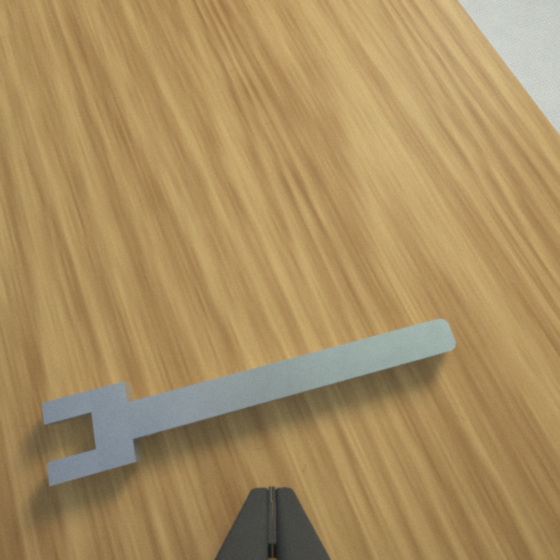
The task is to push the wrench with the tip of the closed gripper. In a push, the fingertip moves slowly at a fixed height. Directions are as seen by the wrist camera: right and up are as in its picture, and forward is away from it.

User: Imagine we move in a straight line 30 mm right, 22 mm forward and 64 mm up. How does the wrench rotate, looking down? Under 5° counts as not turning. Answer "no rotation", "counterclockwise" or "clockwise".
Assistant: counterclockwise

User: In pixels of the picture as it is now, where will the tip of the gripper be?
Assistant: (339, 326)
